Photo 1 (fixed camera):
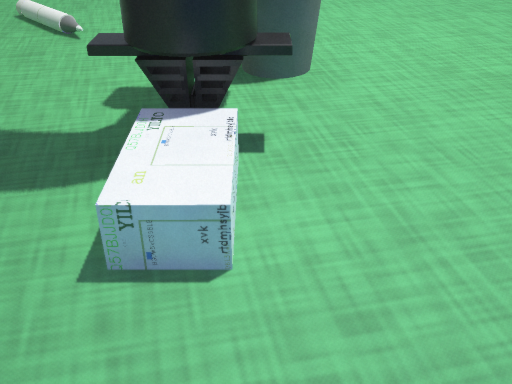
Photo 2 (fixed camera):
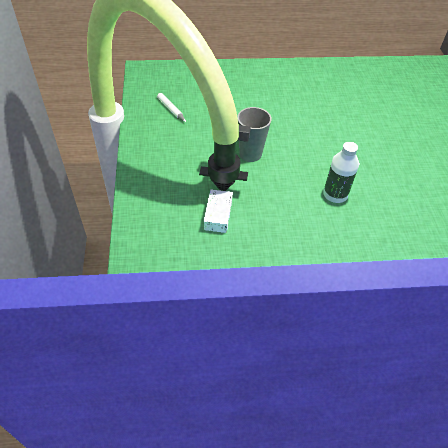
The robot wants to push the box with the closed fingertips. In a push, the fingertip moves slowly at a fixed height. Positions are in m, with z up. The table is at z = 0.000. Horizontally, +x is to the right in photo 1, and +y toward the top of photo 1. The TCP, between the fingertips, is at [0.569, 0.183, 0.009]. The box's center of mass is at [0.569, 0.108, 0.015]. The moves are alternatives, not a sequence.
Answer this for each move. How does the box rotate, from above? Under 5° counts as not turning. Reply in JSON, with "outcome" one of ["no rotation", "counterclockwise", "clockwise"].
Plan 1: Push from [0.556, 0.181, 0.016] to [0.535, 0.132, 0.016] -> {"outcome": "counterclockwise"}
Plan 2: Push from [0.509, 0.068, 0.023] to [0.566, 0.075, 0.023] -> {"outcome": "counterclockwise"}
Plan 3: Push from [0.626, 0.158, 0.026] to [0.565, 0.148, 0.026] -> {"outcome": "counterclockwise"}
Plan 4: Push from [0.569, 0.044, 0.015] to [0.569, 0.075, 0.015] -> {"outcome": "no rotation"}
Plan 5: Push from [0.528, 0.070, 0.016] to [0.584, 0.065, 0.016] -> {"outcome": "counterclockwise"}
